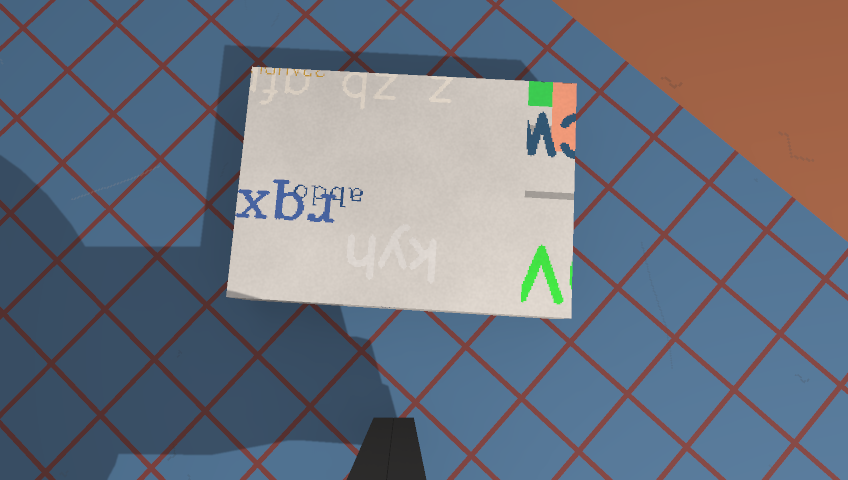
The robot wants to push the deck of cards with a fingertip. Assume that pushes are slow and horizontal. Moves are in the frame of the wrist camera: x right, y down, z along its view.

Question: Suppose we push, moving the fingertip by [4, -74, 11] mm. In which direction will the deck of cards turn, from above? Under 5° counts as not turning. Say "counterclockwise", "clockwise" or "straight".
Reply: straight

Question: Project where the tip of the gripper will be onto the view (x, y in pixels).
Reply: [409, 157]

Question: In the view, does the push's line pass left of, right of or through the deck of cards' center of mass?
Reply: Through it
